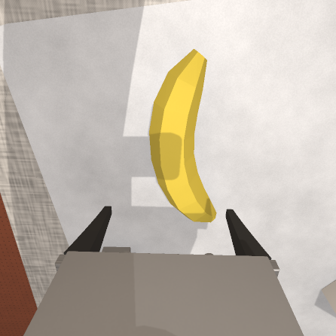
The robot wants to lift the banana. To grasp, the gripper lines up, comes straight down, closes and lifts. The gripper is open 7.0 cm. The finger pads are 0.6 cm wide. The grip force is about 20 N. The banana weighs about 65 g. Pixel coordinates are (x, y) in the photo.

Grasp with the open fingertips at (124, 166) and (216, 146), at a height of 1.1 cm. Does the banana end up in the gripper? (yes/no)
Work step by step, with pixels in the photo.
Way in: clear.
The fingers overlap it by 1.6 cm from their tips.
Width at the pads: 3.2 cm
Once gripped, the pads press on it about 5° from head-on.
Weight: about 65 g
Center of mass: (180, 155), 0.6 cm horizontally from the middle of where it's gripped
The pads can hold that.
Answer: yes
